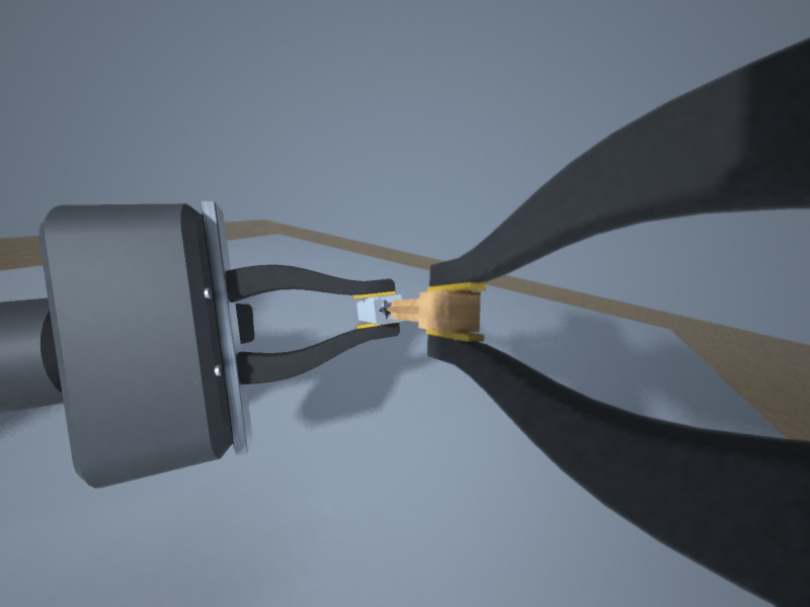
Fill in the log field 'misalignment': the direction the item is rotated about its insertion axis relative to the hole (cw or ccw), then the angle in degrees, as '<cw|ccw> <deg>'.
cw 9
